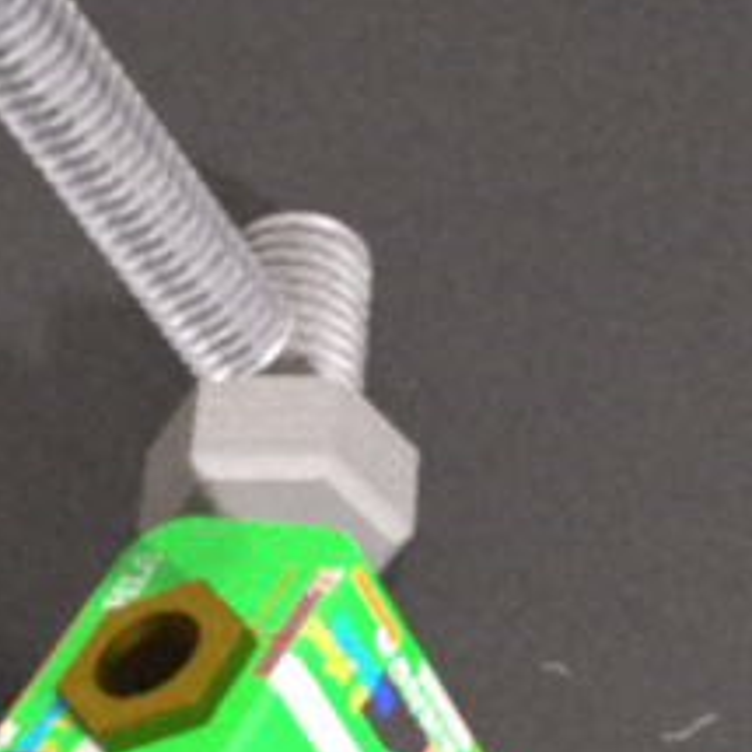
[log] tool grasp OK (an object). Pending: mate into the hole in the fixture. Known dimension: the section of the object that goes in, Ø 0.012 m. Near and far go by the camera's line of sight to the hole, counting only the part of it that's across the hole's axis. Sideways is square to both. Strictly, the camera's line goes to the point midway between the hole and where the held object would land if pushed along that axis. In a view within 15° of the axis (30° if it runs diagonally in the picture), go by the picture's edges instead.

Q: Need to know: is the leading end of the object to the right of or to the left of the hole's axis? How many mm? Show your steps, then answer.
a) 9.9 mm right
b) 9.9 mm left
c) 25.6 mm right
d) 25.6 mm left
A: Leading end at (245, 342), hole at (147, 653)
Gap along the axis ≈ 33.4 mm
Pushed straight in, it lands at (384, 574)
Its miss has a component of 242.7 px to the right
Scale that way ≈ 9.47 px/mm
Offset = 242.7 / 9.47 = 25.6 mm
Final answer: c
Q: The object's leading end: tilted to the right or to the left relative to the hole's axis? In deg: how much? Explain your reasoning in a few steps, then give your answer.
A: Leading end at (245, 342)
30 mm back along its center line: (82, 122)
If it were straight, that would be at (103, 107)
The difference has a component of 26.0 px to the left
At about 10.78 px/mm, that's 26.0 / 10.78 = 2.4 mm
Its rear end leans asin(2.4 / 30) = 5° that way, so its leading end points to the right
Final answer: Right, 5 deg
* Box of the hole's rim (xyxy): [93, 609, 201, 699]
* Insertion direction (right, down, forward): [0.38, 0.70, 0.60]
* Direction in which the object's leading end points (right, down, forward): [0.45, 0.65, 0.61]
